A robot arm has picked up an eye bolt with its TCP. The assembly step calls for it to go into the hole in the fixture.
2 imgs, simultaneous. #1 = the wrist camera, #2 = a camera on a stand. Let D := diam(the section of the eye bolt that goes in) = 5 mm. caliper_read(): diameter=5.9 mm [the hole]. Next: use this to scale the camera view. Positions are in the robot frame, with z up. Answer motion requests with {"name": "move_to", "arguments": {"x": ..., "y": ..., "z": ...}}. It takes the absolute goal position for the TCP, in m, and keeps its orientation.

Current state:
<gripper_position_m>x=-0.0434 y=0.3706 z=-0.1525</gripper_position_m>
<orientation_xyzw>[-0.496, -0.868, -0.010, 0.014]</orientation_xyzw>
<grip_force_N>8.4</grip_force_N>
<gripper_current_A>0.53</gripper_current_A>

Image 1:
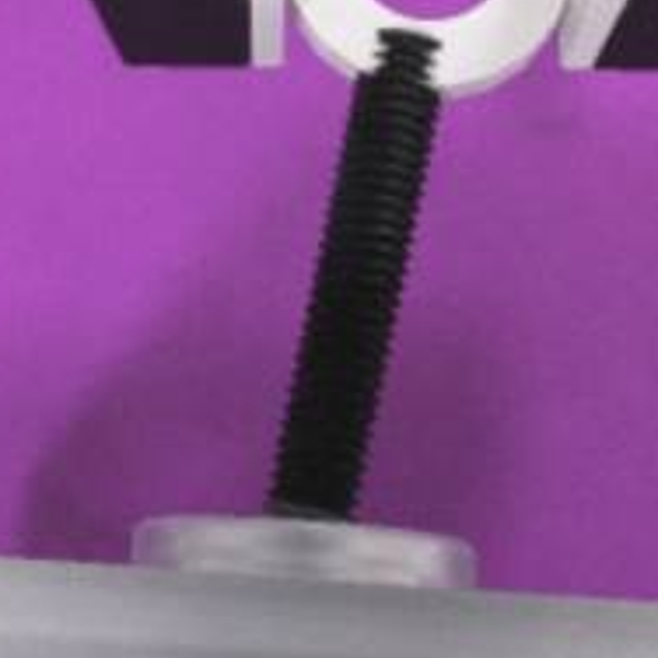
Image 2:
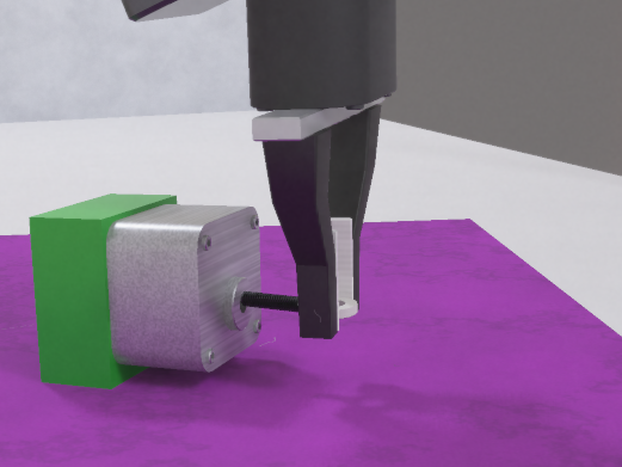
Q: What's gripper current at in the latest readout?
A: 0.53 A
